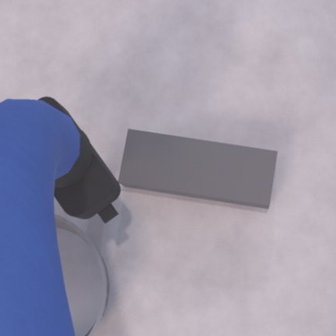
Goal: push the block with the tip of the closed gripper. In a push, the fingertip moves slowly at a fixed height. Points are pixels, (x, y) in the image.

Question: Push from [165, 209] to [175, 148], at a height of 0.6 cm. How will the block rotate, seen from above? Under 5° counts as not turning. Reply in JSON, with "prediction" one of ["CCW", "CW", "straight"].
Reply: {"prediction": "CW"}
